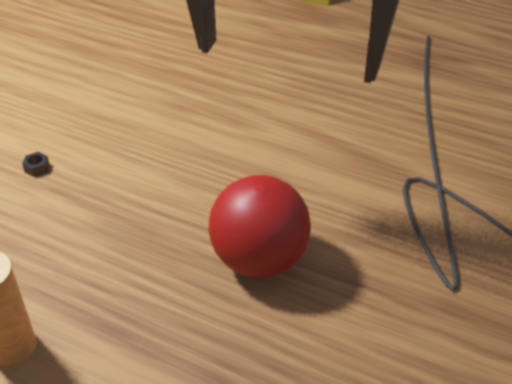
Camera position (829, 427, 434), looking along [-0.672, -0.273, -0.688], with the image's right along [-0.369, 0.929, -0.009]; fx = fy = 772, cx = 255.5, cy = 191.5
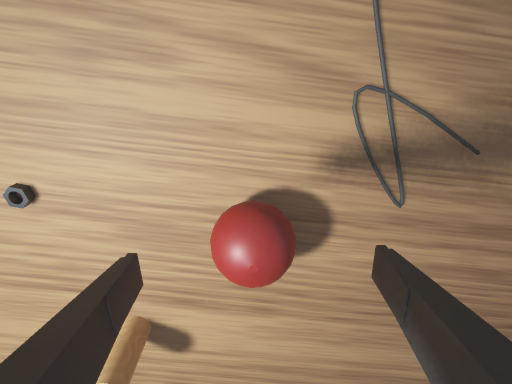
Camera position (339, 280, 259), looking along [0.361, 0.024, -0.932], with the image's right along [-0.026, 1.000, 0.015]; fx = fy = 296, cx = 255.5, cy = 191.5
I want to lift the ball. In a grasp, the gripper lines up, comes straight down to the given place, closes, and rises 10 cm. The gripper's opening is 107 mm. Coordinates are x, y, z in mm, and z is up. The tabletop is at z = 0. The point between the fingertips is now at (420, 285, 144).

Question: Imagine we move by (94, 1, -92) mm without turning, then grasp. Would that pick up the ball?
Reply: No.
